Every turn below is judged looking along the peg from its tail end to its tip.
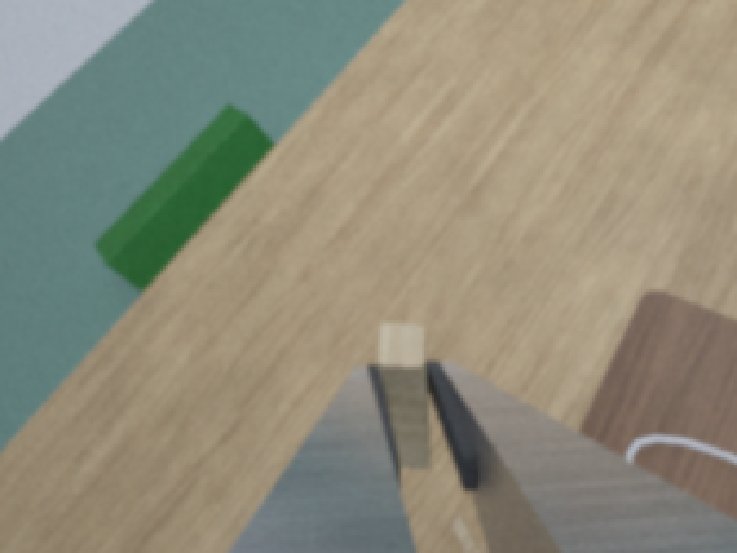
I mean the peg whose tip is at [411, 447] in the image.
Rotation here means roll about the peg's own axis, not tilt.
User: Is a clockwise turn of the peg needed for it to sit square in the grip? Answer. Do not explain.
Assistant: No
